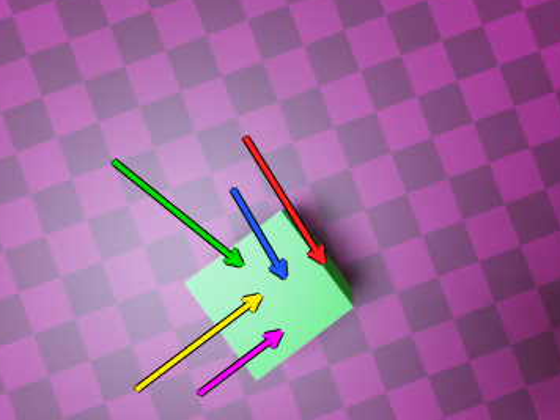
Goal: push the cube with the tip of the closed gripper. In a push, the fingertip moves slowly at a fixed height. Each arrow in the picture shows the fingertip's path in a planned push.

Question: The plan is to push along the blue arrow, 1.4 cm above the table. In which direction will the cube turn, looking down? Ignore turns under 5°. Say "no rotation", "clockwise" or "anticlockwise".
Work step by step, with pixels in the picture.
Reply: The push goes from [233, 190] to [283, 275].
In the picture, it goes mostly down.
The center of mass is at [274, 286].
The push's line passes right of the center of mass.
Pushing down, right of the center of mass, turns it clockwise.
Answer: clockwise
